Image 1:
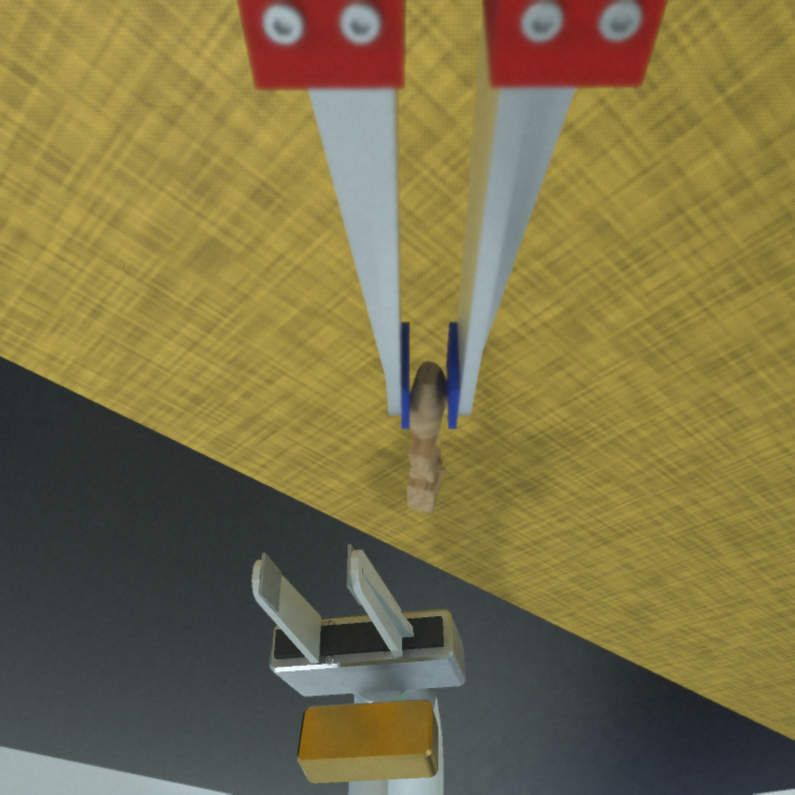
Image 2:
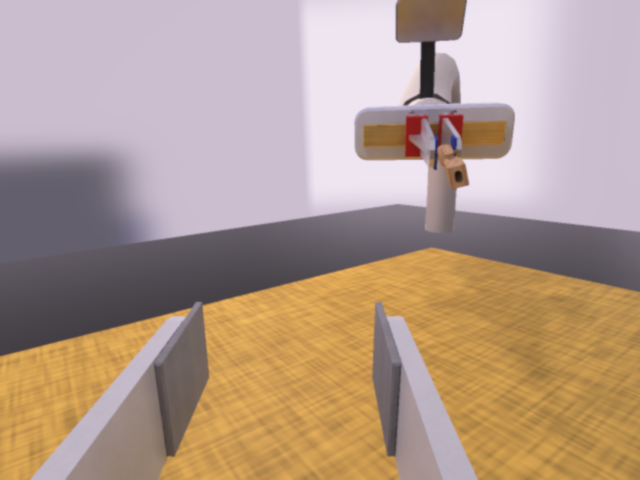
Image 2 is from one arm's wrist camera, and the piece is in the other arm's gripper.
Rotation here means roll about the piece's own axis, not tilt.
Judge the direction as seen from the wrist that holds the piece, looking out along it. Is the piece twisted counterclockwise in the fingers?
No
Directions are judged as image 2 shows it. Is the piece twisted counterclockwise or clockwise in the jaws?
Counterclockwise
